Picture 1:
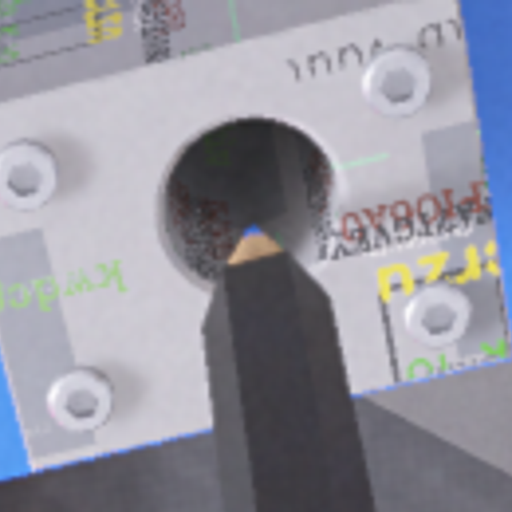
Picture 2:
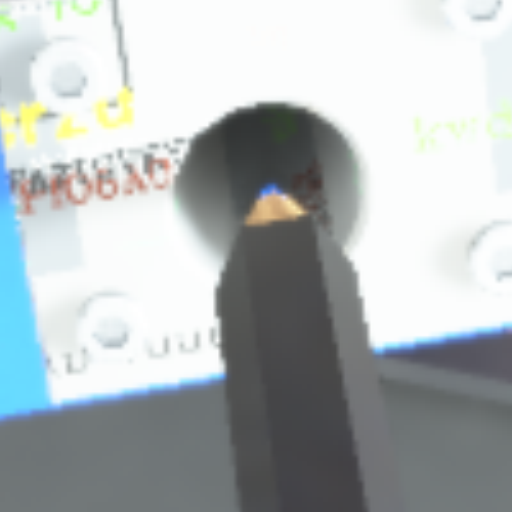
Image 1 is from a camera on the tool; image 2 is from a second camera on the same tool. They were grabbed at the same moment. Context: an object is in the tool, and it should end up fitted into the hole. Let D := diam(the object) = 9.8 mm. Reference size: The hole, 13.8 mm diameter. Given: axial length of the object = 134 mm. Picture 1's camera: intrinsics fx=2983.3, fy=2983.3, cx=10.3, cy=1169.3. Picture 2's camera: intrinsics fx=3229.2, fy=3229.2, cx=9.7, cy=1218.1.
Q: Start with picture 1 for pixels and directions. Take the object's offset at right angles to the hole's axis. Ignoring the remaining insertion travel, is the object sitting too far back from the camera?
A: Yes.

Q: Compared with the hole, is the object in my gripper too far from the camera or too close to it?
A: It's too far from the camera.

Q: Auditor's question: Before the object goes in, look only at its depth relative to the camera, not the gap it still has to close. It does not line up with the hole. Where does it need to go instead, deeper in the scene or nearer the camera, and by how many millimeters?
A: Nearer the camera, 1.3 mm
